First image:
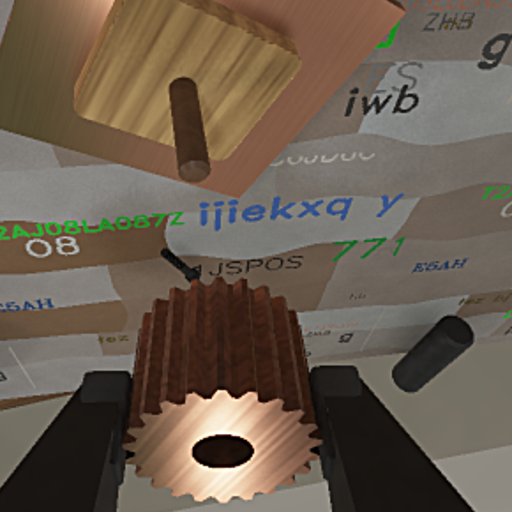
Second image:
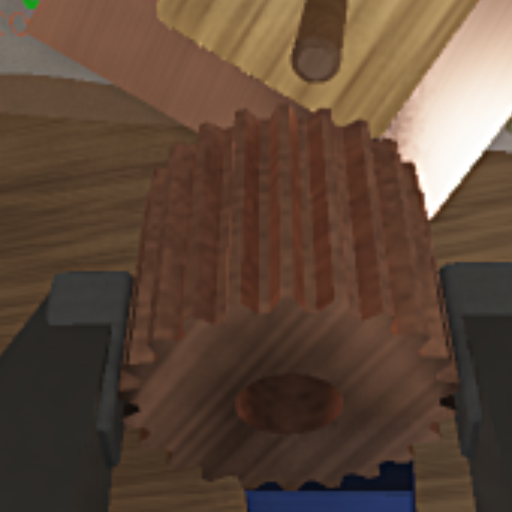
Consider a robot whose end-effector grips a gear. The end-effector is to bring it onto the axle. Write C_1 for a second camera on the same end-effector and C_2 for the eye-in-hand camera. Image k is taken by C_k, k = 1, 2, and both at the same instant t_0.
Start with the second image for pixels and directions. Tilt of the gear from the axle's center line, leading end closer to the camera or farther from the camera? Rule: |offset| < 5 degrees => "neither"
closer
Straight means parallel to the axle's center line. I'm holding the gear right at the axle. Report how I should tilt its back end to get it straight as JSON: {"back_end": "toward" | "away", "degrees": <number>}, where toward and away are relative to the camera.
{"back_end": "toward", "degrees": 16}
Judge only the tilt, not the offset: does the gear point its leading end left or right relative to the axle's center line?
left
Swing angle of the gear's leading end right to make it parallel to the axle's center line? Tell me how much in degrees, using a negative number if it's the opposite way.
+9
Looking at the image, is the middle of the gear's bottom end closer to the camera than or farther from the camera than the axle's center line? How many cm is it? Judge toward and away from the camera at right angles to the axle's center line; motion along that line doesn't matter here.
0.0 cm
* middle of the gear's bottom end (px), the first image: (220, 336)
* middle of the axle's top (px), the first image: (195, 175)
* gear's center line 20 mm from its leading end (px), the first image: (222, 434)
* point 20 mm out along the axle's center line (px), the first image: (205, 245)
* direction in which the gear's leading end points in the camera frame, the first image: [-0.02, -0.58, 0.81]
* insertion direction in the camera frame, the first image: [-0.13, -0.79, 0.60]
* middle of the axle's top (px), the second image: (315, 63)
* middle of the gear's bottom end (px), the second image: (285, 208)
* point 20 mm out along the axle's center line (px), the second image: (304, 121)
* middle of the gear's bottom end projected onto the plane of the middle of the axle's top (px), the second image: (313, 65)
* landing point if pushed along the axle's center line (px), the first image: (196, 174)
